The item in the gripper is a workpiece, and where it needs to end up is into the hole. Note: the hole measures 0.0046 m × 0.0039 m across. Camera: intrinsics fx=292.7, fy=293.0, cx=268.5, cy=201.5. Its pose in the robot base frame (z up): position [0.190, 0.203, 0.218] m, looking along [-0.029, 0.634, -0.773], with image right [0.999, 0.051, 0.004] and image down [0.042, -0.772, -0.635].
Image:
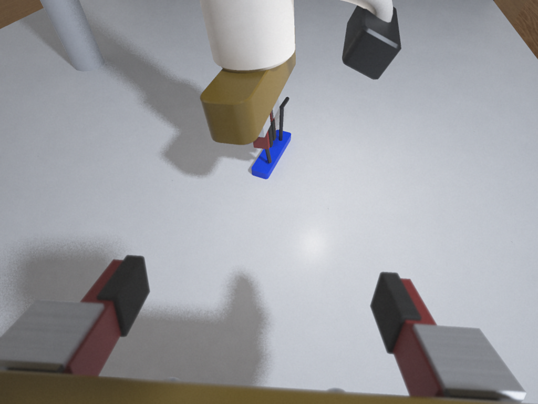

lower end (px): (269, 162)
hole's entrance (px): (267, 161)
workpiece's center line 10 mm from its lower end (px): (268, 154)
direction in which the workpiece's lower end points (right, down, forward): [0.18, 0.70, 0.69]
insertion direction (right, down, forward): [0.00, 0.63, 0.77]
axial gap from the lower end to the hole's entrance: 3 mm
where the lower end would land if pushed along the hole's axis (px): (269, 164)
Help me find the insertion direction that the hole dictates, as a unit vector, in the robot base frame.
[0.00, 0.00, -1.00]
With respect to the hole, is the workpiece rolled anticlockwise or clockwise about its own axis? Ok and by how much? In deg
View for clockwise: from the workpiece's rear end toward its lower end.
Unclear from this view: somewhere between 6 deg clockwise and 78 deg anticlockwise. I'd look again from closer, or from another side.
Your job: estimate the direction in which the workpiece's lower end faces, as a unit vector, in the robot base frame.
[0.19, -0.10, -0.98]
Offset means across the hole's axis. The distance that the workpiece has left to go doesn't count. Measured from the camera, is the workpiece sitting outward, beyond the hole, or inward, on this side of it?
Inward
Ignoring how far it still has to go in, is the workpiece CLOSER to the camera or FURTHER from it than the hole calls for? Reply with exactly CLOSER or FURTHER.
CLOSER
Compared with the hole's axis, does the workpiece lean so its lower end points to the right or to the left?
right
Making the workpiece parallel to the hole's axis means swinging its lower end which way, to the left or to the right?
left
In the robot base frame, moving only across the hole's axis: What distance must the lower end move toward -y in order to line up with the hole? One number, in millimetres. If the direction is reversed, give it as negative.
-4
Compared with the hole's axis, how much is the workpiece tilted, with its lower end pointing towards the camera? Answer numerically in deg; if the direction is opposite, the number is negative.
+6
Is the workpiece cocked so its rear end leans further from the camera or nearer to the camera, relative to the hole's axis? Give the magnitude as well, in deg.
6 deg further
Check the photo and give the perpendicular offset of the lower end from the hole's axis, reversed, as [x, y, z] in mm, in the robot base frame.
[-3.1, 4.5, 0.0]
